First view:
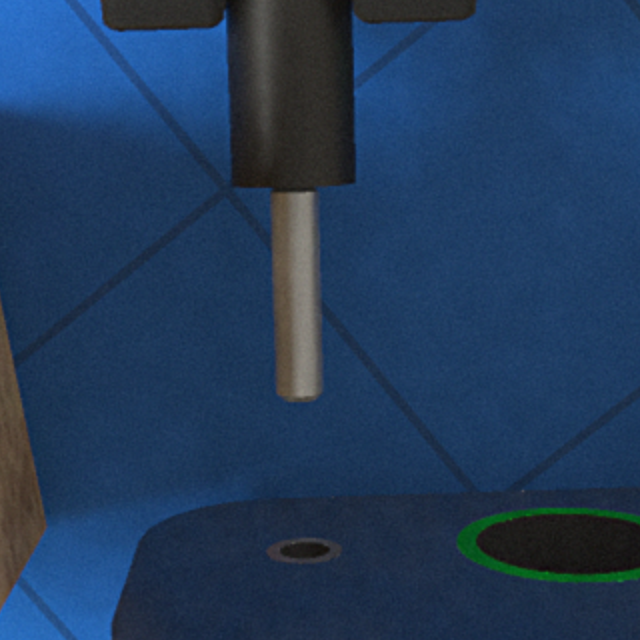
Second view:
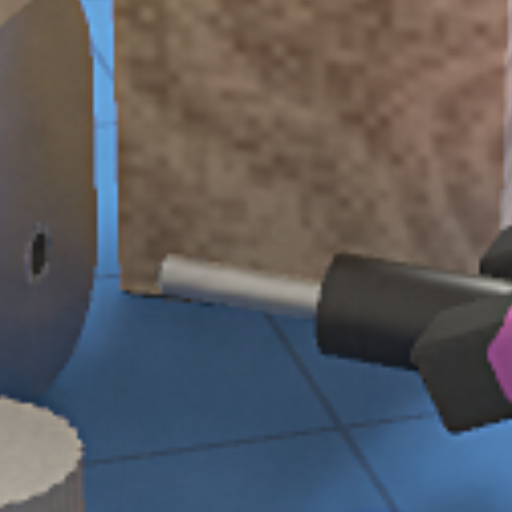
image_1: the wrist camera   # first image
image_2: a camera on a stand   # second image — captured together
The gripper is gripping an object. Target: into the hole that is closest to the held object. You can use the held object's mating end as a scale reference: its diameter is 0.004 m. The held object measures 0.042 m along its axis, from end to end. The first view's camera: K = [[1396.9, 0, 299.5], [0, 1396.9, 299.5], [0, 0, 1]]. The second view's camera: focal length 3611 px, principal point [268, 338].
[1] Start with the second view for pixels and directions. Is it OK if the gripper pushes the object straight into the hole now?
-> Yes. It's lined up and straight, so push it straight in.

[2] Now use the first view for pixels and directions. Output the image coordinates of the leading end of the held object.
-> [299, 398]

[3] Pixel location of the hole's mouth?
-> [304, 550]

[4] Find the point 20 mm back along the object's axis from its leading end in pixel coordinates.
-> [293, 159]

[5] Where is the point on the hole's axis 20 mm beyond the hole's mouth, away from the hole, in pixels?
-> [297, 320]

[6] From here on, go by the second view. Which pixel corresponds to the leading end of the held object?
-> [162, 273]

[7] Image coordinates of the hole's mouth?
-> [38, 253]

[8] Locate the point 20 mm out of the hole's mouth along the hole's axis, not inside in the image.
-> [225, 285]

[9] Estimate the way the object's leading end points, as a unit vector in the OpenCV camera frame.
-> [-0.93, -0.17, 0.32]

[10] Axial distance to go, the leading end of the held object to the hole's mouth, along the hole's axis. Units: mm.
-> 13.3 mm

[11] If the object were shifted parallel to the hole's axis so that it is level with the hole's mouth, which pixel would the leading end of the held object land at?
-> [38, 252]

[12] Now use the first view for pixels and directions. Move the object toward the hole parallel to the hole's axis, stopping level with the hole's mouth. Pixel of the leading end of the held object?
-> [304, 551]
